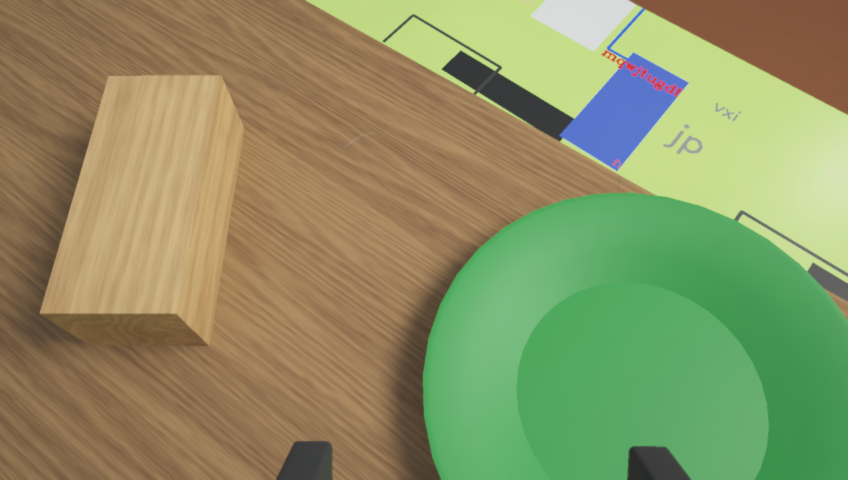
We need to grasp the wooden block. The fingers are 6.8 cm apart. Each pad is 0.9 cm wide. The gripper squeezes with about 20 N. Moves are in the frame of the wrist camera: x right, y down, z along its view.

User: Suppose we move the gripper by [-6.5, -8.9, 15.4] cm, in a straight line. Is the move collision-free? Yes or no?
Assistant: Yes

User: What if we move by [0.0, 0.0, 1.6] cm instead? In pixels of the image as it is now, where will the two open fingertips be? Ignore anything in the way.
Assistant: [341, 443] and [607, 448]

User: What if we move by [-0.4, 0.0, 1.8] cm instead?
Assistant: [328, 441] and [591, 445]

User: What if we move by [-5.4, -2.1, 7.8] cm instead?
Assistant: [211, 327] and [403, 329]
